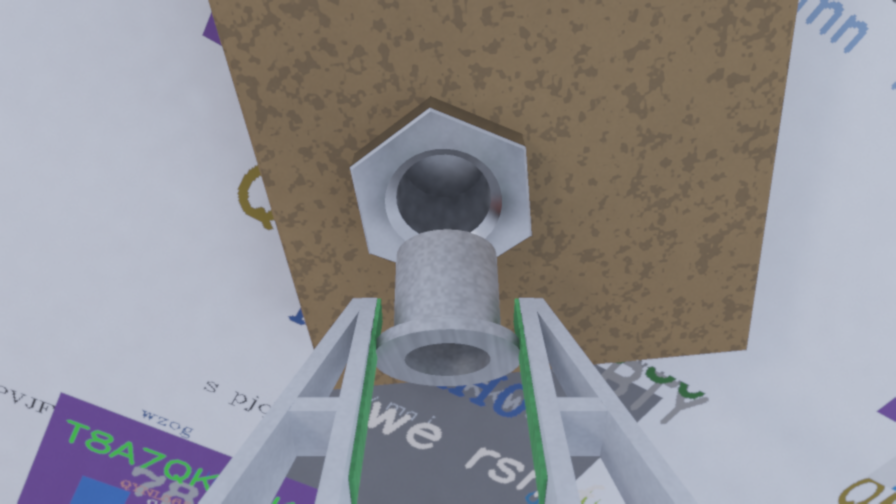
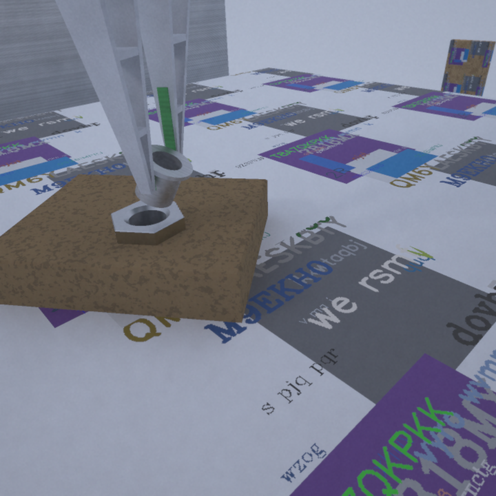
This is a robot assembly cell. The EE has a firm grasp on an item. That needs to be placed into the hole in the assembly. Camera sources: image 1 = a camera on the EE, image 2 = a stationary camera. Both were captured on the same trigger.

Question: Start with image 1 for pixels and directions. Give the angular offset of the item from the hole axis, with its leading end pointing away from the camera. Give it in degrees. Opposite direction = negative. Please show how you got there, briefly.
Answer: If it were straight, the item would be seen about 32° from end-on
It's seen about 59° from end-on
Its tail end leans 59 - 32 = 27° away from the camera, so its leading end points towards the camera
So: -27

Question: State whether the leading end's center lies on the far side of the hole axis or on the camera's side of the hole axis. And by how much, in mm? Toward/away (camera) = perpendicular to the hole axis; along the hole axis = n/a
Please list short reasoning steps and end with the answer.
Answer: Image 1: leading end at (446, 257), hole at (443, 203)
Image 2: leading end at (154, 195), hole at (146, 214)
Let g be the gap along the axis, d the offset away from image 1's camera, and s the offset to the right in image 1
s ≈ 0.6 mm
In image 1 it looks 9.5 mm out along the axis: 0.45 g + 0.89 d - 0.01 s = 9.5
In image 2 it looks 8.4 mm out along the axis: 0.9 g - 0.24 d + 0.37 s = 8.4
Solving: g = 10.5 mm, d = 5.4 mm
So: 5.4 mm to the far side
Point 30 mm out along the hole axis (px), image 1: (442, 295)
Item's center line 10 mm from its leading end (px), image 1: (447, 307)
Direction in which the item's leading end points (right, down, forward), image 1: [-0.01, -0.85, 0.52]
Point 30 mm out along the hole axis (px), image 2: (135, 154)
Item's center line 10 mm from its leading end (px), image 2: (160, 178)
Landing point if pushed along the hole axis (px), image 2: (157, 215)
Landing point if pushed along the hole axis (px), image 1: (446, 228)

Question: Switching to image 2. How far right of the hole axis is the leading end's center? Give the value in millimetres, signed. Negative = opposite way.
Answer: 4.9

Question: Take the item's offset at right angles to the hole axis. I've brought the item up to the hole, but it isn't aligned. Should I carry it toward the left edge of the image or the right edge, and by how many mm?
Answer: The left edge, 4.9 mm
